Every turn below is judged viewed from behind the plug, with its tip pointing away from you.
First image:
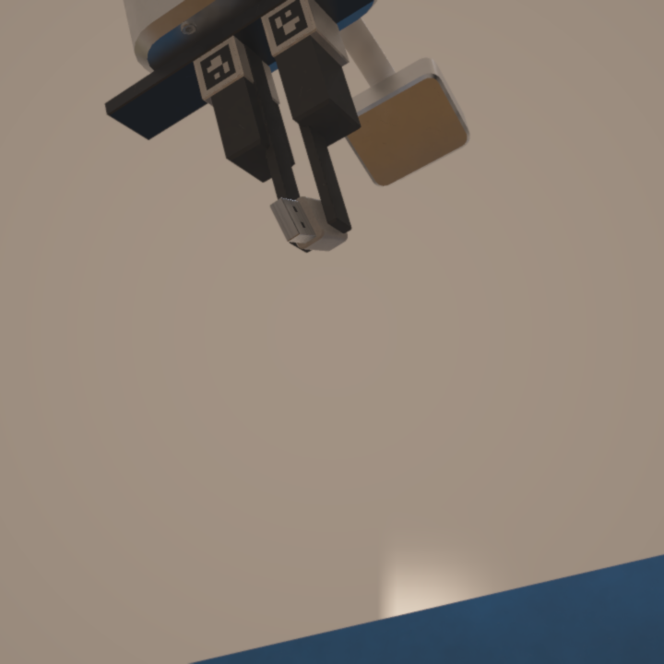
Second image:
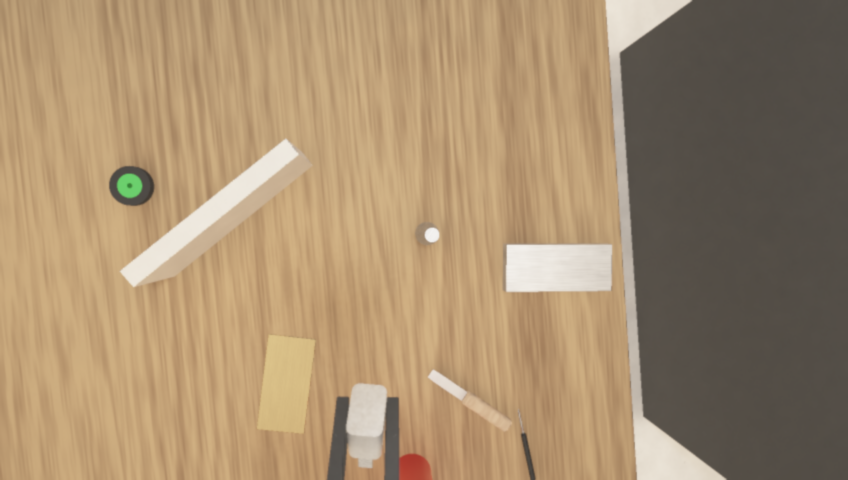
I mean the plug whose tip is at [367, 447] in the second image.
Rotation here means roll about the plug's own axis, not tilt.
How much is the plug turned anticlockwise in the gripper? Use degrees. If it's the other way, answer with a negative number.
-4.6

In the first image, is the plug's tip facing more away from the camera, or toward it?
Toward

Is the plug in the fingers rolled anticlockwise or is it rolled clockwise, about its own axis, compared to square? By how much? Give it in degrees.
4.6 deg clockwise
